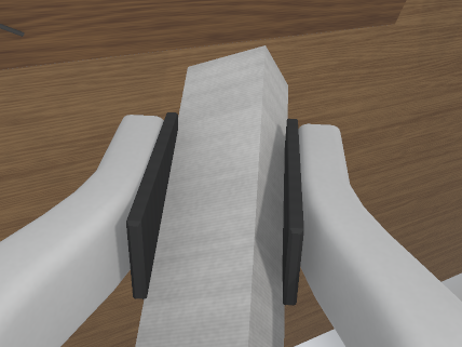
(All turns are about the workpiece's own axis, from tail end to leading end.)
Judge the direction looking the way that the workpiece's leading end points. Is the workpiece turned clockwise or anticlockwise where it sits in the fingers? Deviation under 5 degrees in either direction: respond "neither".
anticlockwise

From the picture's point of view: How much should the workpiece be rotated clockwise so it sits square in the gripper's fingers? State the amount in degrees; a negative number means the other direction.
25

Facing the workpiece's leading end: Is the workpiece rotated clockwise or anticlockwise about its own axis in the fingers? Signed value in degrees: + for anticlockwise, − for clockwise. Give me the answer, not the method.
-25

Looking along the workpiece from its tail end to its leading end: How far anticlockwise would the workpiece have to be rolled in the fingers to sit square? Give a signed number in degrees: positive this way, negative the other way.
-25

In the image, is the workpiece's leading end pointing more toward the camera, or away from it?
away
